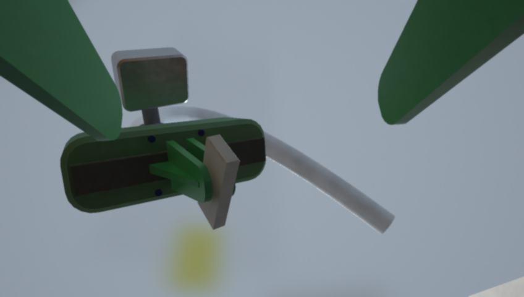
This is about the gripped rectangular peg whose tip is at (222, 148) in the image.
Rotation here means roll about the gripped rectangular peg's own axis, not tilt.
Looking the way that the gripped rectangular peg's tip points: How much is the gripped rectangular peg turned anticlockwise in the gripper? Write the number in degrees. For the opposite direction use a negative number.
-6
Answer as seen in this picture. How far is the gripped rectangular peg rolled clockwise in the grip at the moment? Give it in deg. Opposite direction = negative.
-6
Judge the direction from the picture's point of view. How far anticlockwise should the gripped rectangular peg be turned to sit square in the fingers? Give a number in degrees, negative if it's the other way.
-6
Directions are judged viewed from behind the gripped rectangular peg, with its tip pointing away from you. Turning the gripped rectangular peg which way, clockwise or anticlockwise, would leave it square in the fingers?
Anticlockwise
